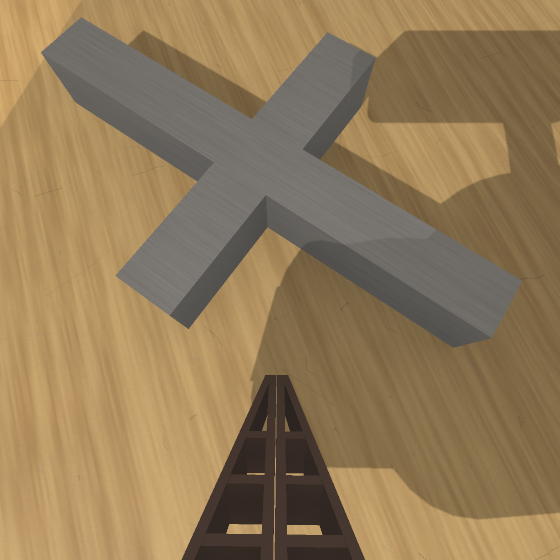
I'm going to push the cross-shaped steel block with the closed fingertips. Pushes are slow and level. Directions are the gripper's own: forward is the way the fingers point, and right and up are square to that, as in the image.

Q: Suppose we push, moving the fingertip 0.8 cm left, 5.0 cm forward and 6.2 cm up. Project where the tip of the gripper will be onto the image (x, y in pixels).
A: [254, 128]

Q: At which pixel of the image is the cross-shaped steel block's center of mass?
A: [260, 176]

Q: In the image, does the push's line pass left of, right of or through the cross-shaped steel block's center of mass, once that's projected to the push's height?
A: Through it

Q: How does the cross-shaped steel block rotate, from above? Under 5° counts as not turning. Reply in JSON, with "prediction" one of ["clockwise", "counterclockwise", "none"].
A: {"prediction": "none"}

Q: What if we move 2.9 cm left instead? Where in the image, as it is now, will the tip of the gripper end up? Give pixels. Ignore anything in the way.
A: [163, 386]
